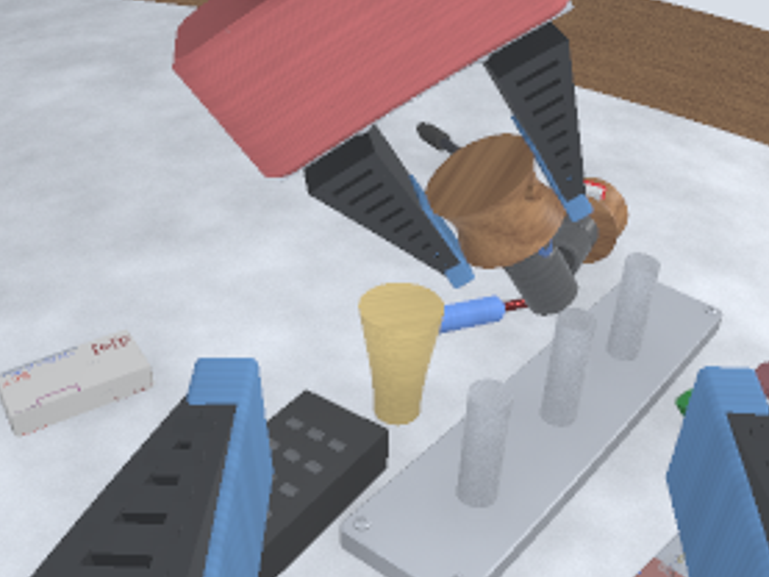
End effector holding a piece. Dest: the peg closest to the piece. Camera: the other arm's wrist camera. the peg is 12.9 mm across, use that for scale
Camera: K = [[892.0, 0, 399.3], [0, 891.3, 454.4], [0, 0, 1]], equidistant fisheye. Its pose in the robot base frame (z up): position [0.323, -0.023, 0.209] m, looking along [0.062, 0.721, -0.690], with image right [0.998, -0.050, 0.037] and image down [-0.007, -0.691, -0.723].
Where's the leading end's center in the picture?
(553, 295)
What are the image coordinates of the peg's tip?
(577, 319)
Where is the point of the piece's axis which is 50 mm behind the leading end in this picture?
(483, 183)
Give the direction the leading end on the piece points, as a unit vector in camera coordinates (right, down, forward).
[0.50, 0.52, 0.69]
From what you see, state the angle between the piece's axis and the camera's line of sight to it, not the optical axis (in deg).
48.8 deg
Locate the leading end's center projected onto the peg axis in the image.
(579, 306)
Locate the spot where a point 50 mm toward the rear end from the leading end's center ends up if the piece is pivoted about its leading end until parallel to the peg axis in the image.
(575, 153)
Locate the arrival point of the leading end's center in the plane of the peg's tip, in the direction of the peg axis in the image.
(551, 307)
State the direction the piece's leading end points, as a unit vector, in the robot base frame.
[0.54, 0.11, -0.83]
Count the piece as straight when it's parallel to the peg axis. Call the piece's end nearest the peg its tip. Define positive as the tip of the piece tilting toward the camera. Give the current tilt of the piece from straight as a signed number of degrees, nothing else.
-17.4
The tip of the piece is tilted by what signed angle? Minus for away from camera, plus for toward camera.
-17.4°
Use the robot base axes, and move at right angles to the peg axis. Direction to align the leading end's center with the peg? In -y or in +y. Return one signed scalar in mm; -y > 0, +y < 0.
6
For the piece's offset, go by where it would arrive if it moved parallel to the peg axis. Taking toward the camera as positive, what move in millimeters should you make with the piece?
4 mm
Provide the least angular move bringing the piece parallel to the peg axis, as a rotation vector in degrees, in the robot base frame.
[-7, 33, 0]
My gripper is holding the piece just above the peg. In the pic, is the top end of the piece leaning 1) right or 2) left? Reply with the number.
2
